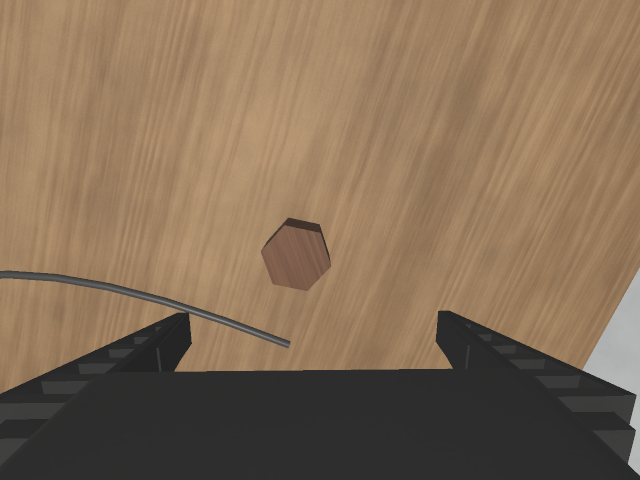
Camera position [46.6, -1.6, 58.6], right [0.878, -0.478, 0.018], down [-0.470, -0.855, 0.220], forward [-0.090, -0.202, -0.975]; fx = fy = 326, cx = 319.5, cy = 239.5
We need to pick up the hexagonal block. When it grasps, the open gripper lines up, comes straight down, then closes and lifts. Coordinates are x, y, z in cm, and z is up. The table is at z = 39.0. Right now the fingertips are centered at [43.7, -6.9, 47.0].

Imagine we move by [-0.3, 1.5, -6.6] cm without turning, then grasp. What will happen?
It's held firmly, and lifts cleanly.

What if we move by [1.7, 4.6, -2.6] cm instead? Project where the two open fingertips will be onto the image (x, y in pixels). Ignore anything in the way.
[187, 195] and [408, 194]

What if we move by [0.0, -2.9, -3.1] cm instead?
[246, 344] and [437, 342]

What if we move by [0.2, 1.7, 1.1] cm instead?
[156, 299] and [434, 297]
